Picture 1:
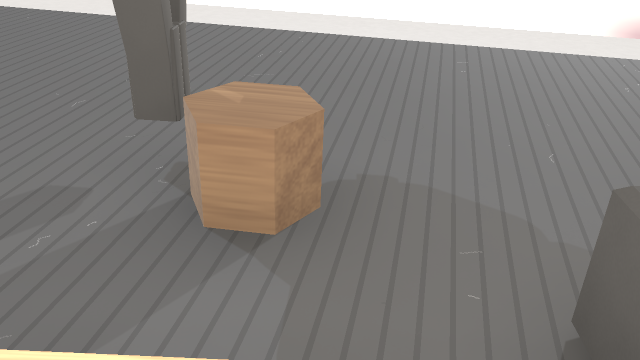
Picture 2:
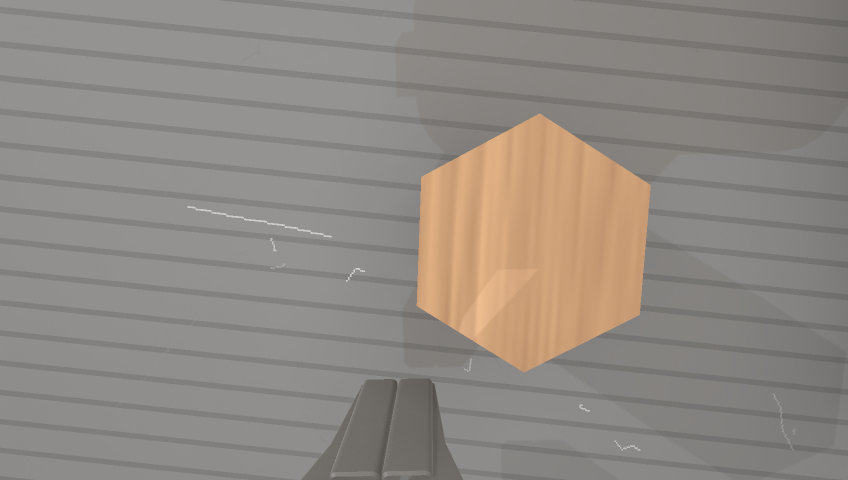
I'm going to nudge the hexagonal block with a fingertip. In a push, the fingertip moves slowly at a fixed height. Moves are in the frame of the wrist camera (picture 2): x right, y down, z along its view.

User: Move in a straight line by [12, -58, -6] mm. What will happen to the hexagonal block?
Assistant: It slides, and turns clockwise by about 50° (seen from above).

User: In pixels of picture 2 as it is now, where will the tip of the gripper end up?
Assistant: [444, 194]

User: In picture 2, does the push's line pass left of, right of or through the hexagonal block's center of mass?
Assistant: Left of it

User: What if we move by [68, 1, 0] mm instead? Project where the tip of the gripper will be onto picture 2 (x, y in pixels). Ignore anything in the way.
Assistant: [656, 421]

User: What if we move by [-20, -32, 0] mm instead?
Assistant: [325, 294]

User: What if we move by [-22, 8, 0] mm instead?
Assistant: [316, 448]

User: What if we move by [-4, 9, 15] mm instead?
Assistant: [389, 425]

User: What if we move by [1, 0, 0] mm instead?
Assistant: [404, 416]
